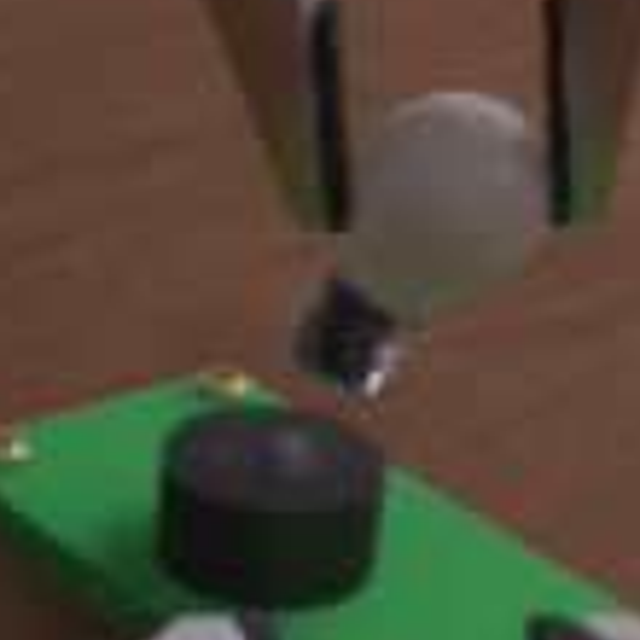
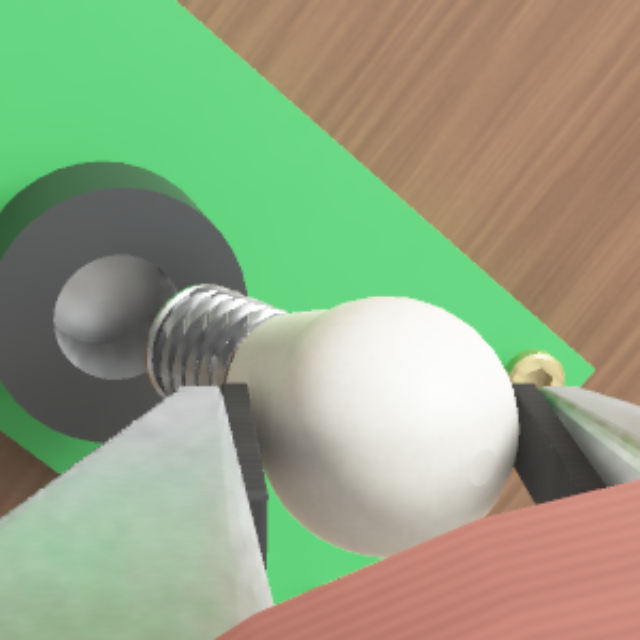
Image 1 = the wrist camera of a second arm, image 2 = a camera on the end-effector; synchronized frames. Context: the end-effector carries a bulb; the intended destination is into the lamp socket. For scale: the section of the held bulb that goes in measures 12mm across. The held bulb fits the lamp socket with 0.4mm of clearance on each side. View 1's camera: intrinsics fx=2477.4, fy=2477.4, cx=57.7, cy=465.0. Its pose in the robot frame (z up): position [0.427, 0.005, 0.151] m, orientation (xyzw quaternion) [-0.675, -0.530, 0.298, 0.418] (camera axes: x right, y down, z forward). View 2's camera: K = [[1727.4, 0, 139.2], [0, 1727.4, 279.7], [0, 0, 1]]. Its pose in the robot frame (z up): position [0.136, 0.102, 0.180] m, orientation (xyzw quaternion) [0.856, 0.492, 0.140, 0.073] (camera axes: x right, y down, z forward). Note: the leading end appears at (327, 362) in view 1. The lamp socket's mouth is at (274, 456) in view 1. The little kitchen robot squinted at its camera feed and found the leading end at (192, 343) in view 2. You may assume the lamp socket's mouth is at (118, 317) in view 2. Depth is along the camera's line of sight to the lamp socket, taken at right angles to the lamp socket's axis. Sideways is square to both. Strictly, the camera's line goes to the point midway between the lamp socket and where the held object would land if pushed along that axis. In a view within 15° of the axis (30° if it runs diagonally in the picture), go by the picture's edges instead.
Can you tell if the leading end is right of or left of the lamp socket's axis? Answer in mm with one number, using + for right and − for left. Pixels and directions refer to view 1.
+5.1

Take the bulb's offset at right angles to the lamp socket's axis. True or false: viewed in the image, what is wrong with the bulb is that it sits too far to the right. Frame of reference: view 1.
True

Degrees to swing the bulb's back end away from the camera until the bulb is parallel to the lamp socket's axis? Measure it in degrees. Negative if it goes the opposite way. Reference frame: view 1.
+4.9

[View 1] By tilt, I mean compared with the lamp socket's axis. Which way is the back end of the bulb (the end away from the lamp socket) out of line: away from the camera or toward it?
Toward it
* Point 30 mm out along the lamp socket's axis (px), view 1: (296, 214)
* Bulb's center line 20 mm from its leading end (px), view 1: (425, 229)
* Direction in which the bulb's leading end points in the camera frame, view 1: [-0.47, 0.70, 0.53]
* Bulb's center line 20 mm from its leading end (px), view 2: (341, 407)
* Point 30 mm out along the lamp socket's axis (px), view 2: (175, 421)
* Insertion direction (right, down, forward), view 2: [-0.17, -0.26, 0.95]
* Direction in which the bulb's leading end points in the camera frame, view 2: [-0.60, -0.24, 0.76]
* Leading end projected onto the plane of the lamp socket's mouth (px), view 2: (168, 306)
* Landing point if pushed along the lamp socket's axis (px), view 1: (318, 458)

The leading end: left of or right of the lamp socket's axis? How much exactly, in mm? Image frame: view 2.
4.8 mm right

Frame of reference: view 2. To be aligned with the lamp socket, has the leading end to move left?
Yes
